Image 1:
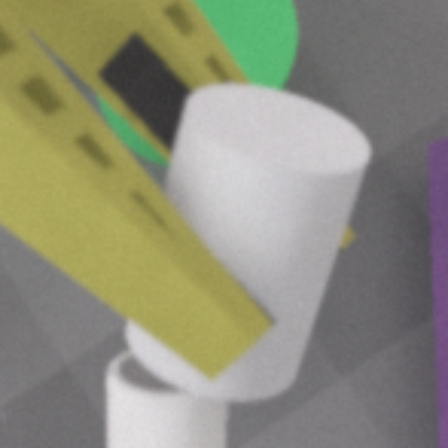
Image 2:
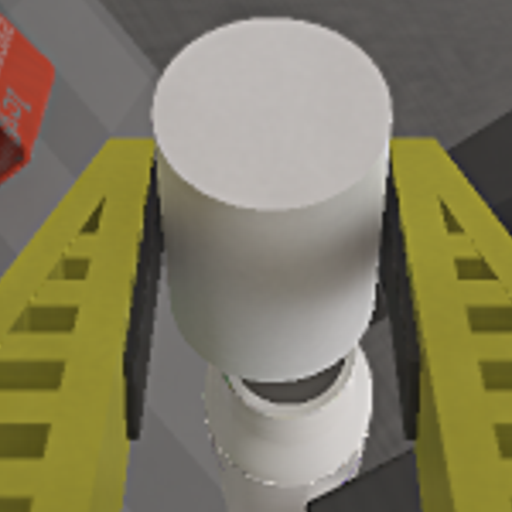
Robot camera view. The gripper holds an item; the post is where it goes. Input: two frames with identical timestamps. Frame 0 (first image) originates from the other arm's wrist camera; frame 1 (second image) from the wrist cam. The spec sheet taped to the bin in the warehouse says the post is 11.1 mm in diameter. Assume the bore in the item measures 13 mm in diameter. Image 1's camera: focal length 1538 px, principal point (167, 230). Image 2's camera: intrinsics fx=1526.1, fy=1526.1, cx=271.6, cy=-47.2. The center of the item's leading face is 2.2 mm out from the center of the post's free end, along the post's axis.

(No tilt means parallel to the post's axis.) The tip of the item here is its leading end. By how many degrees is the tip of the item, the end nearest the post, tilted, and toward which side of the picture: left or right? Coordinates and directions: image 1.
13.6° to the left
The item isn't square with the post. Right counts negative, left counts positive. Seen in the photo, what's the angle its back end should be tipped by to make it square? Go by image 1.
13.6°
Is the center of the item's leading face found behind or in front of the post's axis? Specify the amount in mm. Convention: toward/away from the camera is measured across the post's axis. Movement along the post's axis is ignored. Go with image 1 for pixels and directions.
in front, 0.4 mm
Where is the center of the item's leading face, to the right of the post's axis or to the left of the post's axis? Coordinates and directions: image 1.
right
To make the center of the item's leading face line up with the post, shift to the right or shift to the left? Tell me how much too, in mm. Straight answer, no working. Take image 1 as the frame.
left, 4.1 mm
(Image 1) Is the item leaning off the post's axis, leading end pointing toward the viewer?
no
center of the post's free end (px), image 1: (167, 369)
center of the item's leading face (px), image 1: (211, 350)
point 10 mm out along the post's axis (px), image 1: (167, 270)
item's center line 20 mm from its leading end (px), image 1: (268, 160)
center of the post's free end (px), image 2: (288, 345)
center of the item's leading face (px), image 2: (272, 289)
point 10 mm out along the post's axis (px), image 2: (288, 312)
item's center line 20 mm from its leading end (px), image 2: (272, 137)
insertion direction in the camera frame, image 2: [0.01, 0.47, 0.88]
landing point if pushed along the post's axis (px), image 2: (272, 296)
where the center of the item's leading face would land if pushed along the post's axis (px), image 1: (210, 371)
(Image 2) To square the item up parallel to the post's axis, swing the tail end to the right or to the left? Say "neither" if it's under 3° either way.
neither
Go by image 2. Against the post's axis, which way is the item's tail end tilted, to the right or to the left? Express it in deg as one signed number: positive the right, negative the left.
+0.4
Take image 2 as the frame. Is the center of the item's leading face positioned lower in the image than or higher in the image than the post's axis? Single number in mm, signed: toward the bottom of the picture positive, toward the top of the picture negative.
-3.9
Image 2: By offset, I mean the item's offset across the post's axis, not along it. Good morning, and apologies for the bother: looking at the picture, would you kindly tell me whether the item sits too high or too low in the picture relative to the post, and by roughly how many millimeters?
Too high, by 3.9 mm
